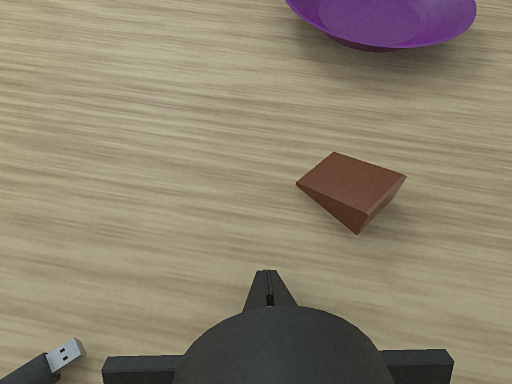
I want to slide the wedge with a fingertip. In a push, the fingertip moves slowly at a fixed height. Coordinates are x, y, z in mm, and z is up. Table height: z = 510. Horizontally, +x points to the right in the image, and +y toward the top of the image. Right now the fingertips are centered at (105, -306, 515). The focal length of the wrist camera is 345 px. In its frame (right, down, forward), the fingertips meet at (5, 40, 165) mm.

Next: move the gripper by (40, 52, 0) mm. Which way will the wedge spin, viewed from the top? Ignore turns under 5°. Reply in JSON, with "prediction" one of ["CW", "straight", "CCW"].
{"prediction": "CW"}
